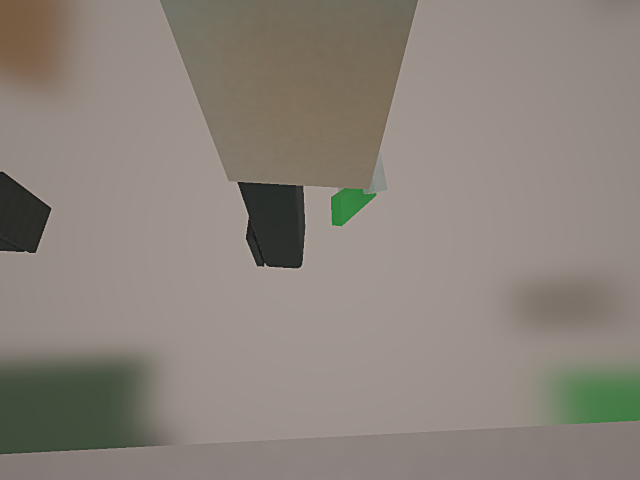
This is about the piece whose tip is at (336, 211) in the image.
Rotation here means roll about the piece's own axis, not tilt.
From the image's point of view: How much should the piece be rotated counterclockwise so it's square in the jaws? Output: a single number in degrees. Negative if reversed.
17
